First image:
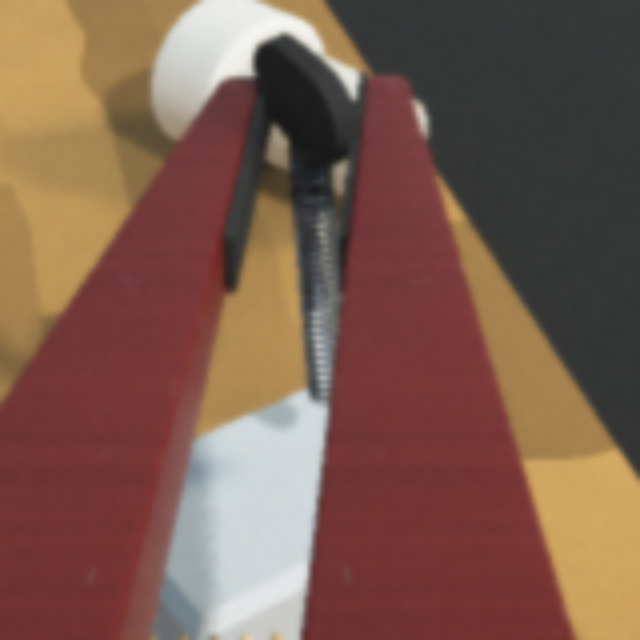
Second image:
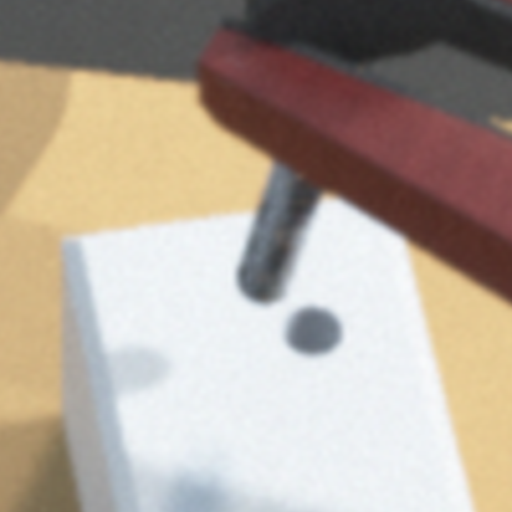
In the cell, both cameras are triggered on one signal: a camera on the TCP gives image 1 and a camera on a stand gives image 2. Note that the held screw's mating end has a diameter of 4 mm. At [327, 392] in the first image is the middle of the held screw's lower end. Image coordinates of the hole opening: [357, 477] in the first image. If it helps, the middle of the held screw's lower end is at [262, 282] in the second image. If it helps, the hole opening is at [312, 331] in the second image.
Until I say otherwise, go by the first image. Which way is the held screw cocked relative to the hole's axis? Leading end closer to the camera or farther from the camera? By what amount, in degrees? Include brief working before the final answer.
Leading end at [327, 392]
30 mm back along its center line: [308, 138]
If it were straight, that would be at [321, 106]
The difference has a component of 27.1 px closer to the camera
At about 5.42 px/mm, that's 27.1 / 5.42 = 5.0 mm
Its top leans asin(5.0 / 30) = 10° that way, so its leading end points farther from the camera
So: farther, 10°
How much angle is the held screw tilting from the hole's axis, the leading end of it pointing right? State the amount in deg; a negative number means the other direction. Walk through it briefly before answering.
Leading end at [327, 392]
30 mm back along its center line: [308, 138]
If it were straight, that would be at [321, 106]
The difference has a component of 12.4 px left
At about 11.42 px/mm, that's 12.4 / 11.42 = 1.1 mm
Its top leans asin(1.1 / 30) = 2° that way, so its leading end points right
So: 2
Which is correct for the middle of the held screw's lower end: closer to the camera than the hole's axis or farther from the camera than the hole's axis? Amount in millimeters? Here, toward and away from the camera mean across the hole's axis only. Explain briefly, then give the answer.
The first image: leading end at [327, 392], hole at [357, 477]
The second image: leading end at [262, 282], hole at [312, 331]
Let g be the gap along the axis, d the offset away from the first image's camera, and s the offset to the right in the first image
s ≈ -2.7 mm
In the first image it looks 7.6 mm out along the axis: 0.78 g + 0.62 d + 0.01 s = 7.6
In the second image it looks -3.6 mm across the axis (right is positive): -0.95 d + 0.32 s = -3.6
Solving: g = 7.5 mm, d = 2.9 mm
So: farther, 2.9 mm
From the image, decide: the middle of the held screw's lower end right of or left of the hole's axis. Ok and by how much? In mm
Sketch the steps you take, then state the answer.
Leading end at [327, 392], hole at [357, 477]
Gap along the axis ≈ 7.5 mm
Pushed straight in, it lands at [329, 458]
Its miss has a component of 28.2 px left
Scale that way ≈ 10.58 px/mm
Offset = 28.2 / 10.58 = 2.7 mm
So: left, 2.7 mm
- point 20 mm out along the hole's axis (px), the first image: [354, 293]
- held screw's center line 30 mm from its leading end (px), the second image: [345, 40]
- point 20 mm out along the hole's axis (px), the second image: [324, 153]
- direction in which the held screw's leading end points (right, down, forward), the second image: [-0.16, 0.43, 0.89]
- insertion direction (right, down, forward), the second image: [-0.02, 0.53, 0.85]
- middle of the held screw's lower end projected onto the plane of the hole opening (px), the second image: [258, 347]
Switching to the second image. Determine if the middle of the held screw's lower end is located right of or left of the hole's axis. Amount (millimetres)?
left, 3.6 mm
